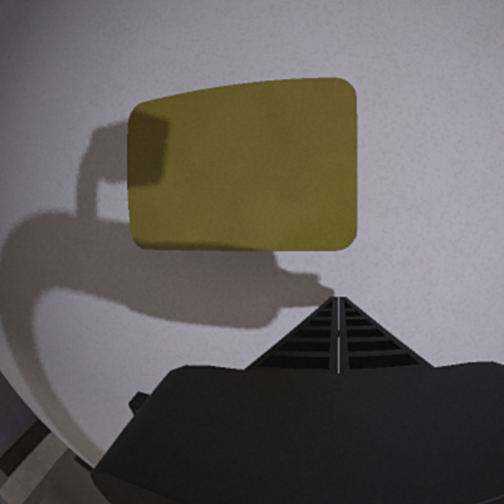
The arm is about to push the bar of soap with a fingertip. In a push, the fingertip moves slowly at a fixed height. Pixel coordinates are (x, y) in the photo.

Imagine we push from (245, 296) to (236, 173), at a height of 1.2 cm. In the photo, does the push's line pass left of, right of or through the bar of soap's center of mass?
Through it

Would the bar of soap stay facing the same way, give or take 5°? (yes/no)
yes
